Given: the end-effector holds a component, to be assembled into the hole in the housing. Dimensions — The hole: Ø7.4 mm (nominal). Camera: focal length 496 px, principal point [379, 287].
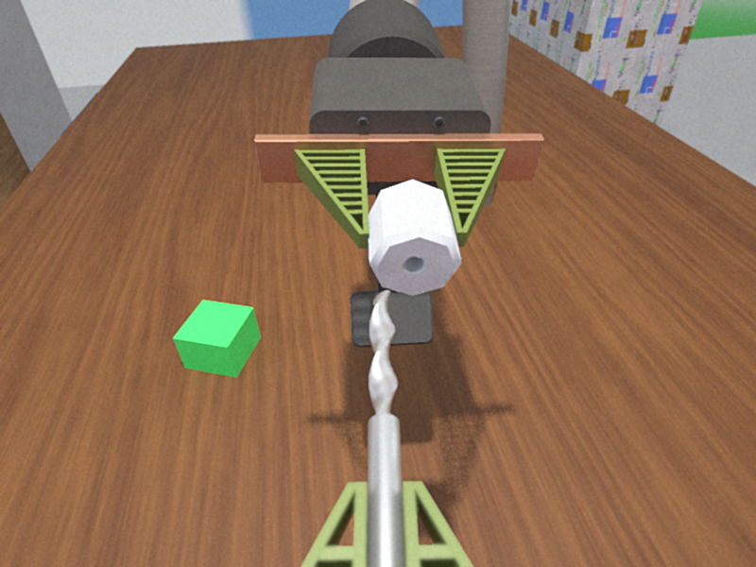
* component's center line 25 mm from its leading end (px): [382, 364]
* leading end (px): [381, 297]
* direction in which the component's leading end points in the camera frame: [-0.01, -0.66, 0.75]
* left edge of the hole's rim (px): [403, 266]
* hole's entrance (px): [413, 265]
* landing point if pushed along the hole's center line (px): [378, 237]
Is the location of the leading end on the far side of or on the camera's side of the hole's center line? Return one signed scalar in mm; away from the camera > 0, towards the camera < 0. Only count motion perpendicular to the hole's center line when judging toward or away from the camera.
-13.8
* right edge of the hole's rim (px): [424, 264]
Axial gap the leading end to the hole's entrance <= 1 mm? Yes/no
no
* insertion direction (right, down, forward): [-0.03, -0.70, 0.71]
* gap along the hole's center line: 27.9 mm
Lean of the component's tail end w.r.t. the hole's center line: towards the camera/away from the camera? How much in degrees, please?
3° towards
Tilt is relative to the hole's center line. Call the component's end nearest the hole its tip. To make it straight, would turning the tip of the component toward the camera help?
Yes
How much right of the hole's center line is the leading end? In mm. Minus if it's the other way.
-11.2
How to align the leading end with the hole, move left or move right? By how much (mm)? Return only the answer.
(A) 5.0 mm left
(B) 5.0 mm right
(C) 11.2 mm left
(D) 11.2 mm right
D
